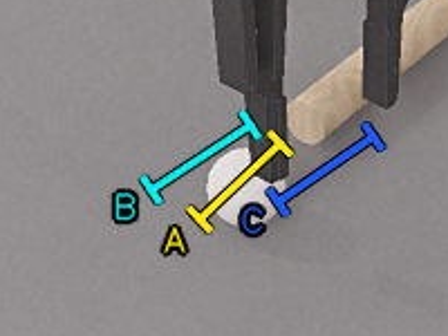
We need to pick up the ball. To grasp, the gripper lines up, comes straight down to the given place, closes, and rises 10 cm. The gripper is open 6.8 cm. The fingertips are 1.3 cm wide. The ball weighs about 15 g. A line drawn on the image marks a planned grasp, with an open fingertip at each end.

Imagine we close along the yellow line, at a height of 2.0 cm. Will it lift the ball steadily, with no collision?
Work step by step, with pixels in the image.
Open fingertips: (199, 219) and (280, 143)
Way in: clear.
The fingers overlap it by 1.6 cm from their tips.
Width at the pads: 3.6 cm
Once gripped, the pads press on it about 10° from head-on.
Weight: about 15 g
Center of mass: (246, 187), 0.4 cm horizontally from the middle of where it's gripped
The pads can hold that.
Answer: Yes
